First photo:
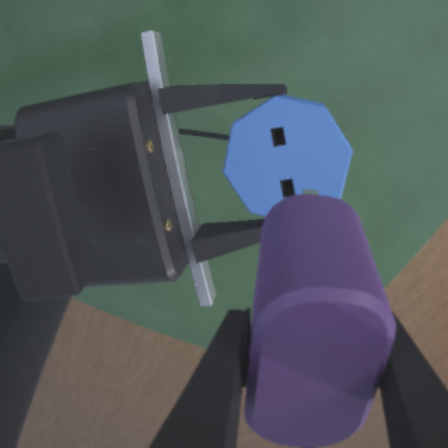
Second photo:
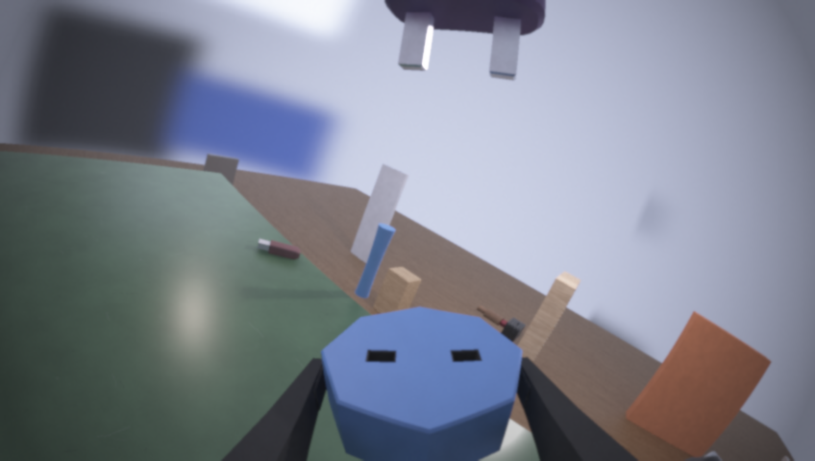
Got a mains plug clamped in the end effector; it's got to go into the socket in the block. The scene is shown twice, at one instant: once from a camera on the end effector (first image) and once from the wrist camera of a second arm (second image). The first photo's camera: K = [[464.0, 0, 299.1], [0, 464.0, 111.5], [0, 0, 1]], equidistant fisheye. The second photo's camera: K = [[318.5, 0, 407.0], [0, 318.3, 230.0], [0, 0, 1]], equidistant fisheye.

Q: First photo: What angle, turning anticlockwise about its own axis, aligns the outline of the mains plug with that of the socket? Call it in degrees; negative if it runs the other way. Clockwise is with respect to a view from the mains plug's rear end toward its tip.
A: 17

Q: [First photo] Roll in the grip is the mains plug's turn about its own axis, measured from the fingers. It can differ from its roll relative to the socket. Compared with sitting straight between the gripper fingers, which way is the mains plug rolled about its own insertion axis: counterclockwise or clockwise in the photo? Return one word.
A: clockwise

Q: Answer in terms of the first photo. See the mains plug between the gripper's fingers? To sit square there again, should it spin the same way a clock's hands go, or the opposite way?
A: It should spin the opposite way to a clock's hands, by 6°.

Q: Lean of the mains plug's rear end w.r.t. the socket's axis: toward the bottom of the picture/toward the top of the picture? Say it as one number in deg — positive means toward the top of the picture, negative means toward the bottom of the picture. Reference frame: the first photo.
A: -7

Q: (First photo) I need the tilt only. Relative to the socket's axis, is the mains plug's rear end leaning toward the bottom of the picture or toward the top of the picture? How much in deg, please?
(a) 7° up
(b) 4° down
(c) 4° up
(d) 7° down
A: d

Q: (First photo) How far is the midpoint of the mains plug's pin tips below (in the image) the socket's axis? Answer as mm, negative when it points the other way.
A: 5

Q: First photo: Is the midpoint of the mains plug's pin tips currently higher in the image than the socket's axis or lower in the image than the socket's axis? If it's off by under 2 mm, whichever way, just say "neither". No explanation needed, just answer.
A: lower

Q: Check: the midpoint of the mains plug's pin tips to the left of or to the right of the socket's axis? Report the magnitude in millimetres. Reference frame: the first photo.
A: right, 9 mm

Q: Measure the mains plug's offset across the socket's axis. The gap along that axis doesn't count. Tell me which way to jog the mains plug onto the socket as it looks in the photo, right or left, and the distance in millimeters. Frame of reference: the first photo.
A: Left, 9 millimeters

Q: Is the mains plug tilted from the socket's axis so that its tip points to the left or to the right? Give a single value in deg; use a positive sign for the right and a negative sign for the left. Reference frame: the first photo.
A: -3
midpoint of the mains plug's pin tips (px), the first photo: x=302, y=236
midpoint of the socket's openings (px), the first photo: x=283, y=162
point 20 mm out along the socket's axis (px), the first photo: x=280, y=174
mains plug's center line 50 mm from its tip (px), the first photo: x=314, y=368
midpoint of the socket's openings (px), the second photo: x=423, y=356
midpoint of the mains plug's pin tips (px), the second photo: x=456, y=71
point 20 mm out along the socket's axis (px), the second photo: x=426, y=286
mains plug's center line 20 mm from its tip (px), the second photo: x=465, y=1
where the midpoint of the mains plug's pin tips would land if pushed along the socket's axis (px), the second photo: x=446, y=340
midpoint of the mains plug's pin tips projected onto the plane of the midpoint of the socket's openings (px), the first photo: x=303, y=175

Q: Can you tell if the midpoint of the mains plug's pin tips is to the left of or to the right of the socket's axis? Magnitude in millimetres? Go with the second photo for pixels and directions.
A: right, 6 mm

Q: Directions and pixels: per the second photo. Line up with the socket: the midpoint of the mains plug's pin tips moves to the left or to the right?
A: left
